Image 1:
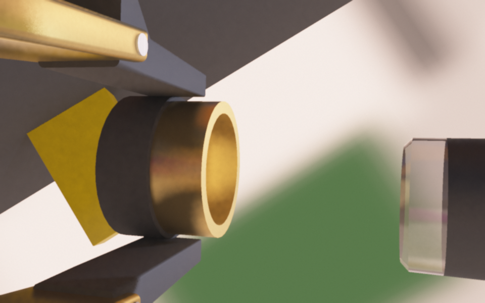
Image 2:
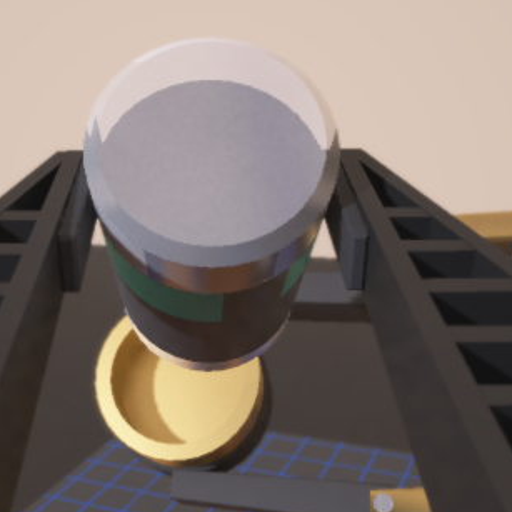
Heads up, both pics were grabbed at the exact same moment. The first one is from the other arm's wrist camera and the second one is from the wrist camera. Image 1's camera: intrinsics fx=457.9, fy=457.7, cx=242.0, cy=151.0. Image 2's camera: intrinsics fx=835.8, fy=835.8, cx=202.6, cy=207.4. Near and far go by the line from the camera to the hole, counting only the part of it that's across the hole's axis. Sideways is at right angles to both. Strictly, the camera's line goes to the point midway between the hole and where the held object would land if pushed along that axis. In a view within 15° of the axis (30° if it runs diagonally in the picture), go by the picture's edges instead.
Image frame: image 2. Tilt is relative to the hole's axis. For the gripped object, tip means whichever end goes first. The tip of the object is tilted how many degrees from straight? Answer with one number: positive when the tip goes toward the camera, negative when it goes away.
-4.8°

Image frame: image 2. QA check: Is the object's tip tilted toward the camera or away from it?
The tip is tilted 4.8° away from the camera.

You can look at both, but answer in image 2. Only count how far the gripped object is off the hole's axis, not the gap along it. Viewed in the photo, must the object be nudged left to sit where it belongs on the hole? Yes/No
Yes

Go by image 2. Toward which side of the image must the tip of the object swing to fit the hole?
Right
